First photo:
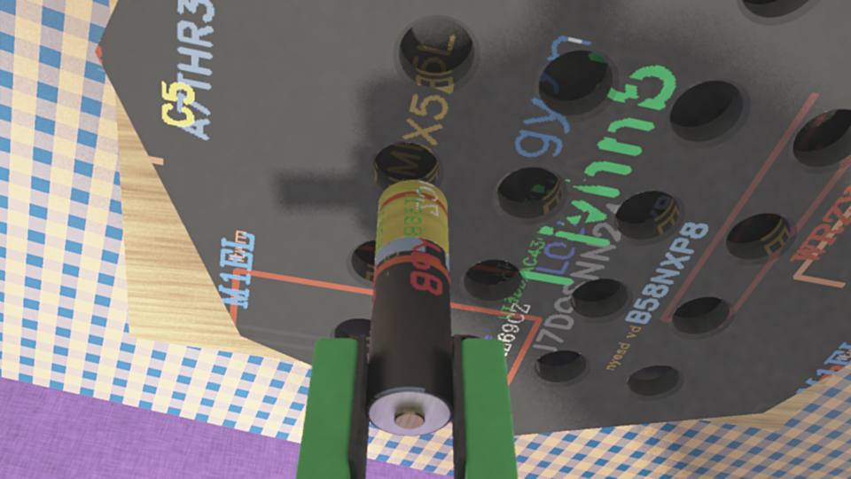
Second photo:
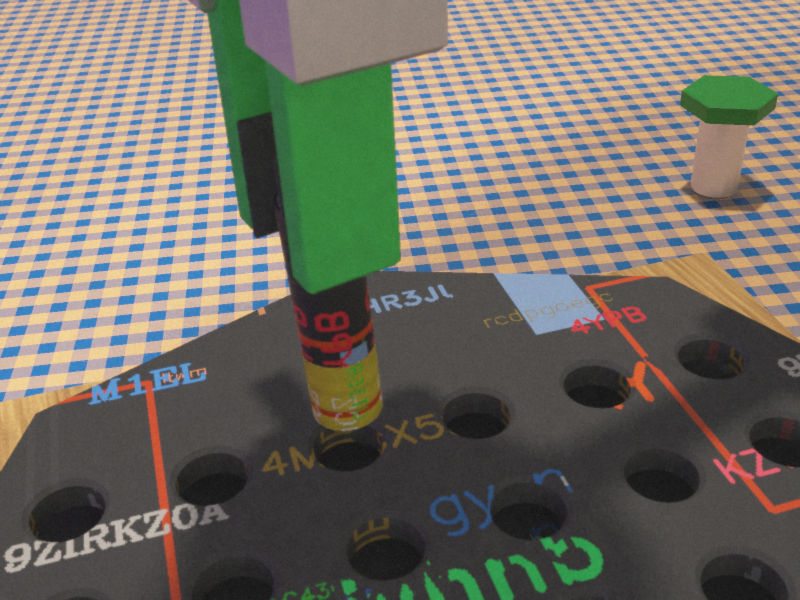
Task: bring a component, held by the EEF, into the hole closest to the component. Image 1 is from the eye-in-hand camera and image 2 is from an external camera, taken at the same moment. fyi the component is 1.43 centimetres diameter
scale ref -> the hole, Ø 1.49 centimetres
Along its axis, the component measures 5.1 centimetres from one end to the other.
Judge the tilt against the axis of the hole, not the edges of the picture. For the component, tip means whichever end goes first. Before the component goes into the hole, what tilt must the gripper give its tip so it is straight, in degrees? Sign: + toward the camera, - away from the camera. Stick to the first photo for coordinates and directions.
-2.8°
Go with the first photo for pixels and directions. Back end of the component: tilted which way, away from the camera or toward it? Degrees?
Away from the camera, 2.8°
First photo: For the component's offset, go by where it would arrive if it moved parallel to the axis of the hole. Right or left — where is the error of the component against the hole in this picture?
Right
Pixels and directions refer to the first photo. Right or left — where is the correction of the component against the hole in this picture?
Left
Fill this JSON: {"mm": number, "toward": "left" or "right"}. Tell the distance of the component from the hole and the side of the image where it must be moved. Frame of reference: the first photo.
{"mm": 1.8, "toward": "left"}
